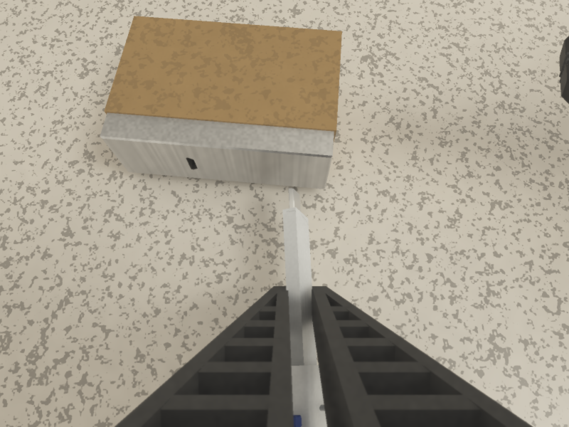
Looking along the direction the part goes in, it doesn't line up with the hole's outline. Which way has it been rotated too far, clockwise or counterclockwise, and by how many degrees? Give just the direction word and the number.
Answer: counterclockwise 24
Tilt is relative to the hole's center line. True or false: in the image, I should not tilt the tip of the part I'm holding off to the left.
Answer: True
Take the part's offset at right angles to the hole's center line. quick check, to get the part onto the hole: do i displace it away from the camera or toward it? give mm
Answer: away from the camera, 6 mm
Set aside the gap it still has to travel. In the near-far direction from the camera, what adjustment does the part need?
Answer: Move it farther from the camera.
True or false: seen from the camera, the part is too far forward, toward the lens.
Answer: True
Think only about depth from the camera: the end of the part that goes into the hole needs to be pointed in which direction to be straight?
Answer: Toward the camera
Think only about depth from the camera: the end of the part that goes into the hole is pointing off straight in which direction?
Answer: Away from the camera
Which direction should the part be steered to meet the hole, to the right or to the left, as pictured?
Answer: It should be steered to the left.
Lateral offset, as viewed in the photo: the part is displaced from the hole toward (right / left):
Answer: Right
